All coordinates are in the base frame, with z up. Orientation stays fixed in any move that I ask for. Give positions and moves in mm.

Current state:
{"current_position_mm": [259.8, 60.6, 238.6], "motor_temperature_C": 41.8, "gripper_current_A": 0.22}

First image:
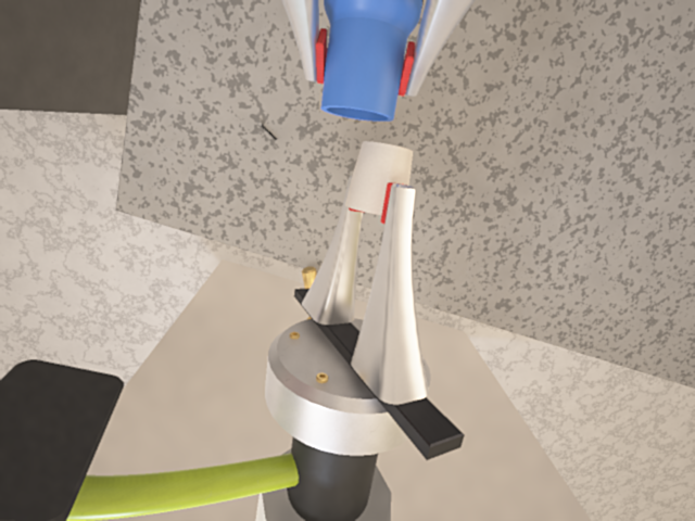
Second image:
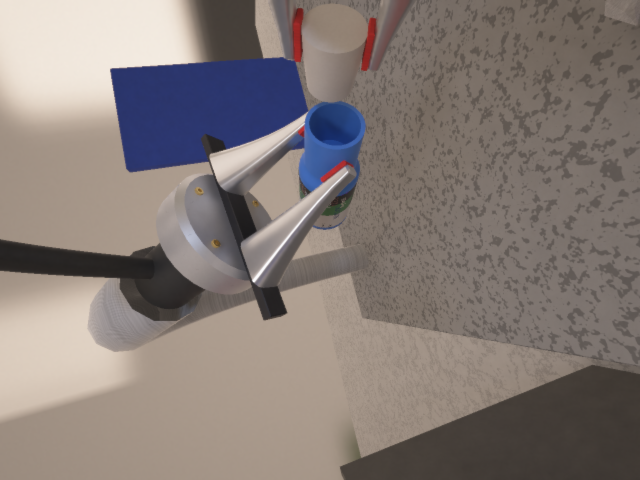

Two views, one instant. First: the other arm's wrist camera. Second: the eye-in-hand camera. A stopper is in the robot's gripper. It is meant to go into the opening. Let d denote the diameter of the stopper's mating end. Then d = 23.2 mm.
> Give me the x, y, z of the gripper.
[259.8, 60.6, 238.6]
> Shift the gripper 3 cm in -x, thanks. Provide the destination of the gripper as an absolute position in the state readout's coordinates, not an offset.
[229.8, 60.6, 238.6]
